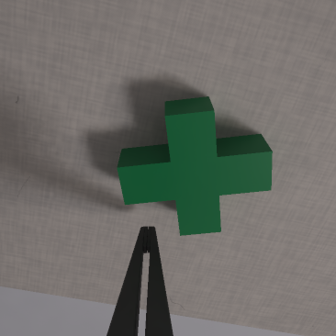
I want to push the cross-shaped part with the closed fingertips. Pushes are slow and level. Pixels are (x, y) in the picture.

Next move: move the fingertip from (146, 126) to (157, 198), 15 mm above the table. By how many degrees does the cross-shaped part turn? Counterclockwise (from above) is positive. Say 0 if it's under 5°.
32

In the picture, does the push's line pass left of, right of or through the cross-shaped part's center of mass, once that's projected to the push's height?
Left of it

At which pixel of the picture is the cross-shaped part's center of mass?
(193, 168)

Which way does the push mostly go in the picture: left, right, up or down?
down
